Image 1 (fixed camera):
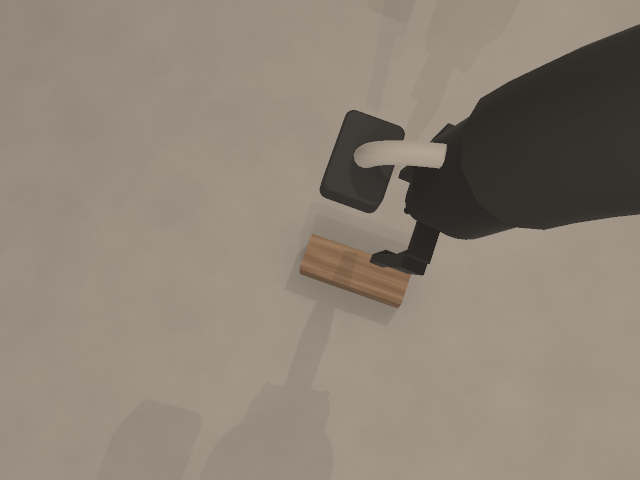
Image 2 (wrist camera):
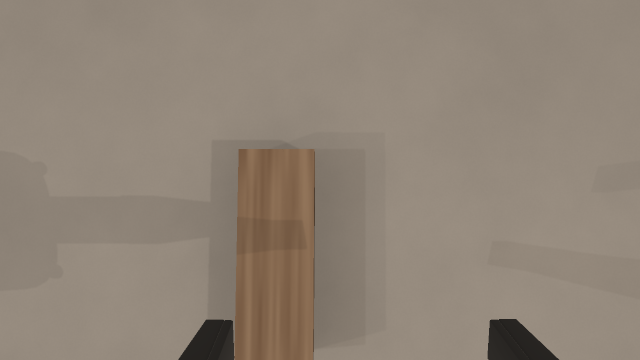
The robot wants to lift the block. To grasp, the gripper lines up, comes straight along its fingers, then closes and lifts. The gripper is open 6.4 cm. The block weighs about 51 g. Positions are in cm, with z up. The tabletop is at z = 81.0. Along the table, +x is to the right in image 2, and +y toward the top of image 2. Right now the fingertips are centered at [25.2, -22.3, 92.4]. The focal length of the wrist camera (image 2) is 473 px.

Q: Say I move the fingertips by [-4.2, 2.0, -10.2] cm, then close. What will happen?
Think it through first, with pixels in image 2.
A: Open fingertips: [184, 240] and [320, 239]
Their height above the table: 1.2 cm
Way in: clear.
The fingers overlap it by 1.6 cm from their tips.
Width at the pads: 3.3 cm
Once gripped, the pads press on it head-on.
Weight: about 51 g
Center of mass: [277, 253]
The pads can hold that.
Answer: It's held firmly, and lifts cleanly.

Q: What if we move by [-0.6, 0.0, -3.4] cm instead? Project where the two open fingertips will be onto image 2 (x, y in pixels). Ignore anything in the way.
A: [234, 312] and [432, 312]

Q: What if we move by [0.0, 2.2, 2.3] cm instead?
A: [214, 258] and [524, 257]

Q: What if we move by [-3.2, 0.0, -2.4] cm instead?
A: [142, 318] and [353, 318]

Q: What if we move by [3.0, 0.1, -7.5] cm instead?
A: [341, 289] and [497, 289]
